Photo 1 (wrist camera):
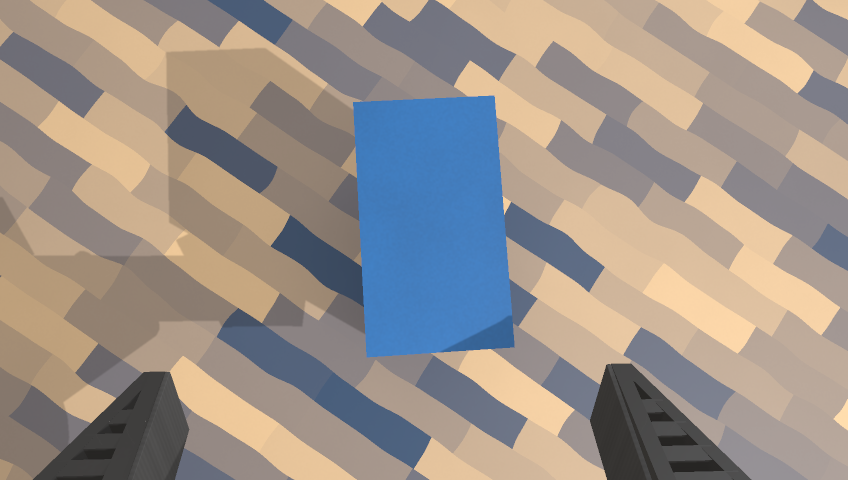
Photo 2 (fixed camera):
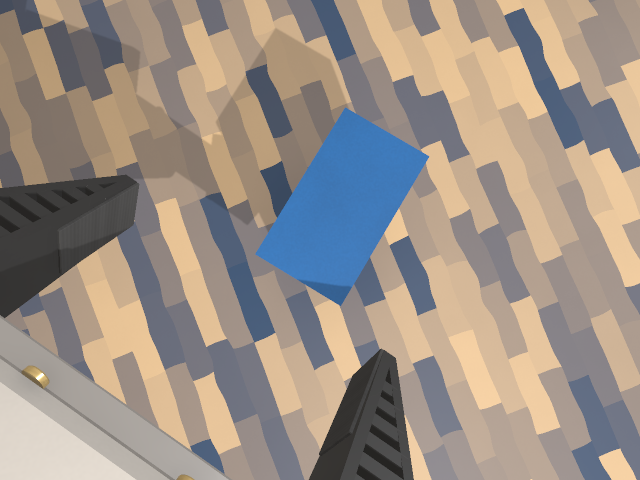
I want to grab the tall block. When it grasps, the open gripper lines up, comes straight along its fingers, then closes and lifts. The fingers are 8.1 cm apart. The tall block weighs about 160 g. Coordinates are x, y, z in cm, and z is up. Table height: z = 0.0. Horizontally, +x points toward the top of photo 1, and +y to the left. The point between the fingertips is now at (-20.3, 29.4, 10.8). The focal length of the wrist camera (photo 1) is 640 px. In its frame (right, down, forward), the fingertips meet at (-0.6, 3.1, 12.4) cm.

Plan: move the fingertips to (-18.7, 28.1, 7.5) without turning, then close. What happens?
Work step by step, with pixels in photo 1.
Open fingertips: (280, 319) and (605, 315)
Their height above the table: 7.5 cm
Way in: clear.
The fingers overlap it by 1.9 cm from their tips.
Width at the pads: 3.2 cm
Once gripped, the pads press on it head-on.
Weight: about 160 g
Center of mass: (423, 246)
The pads can hold that.
Answer: It's held firmly, and lifts cleanly.
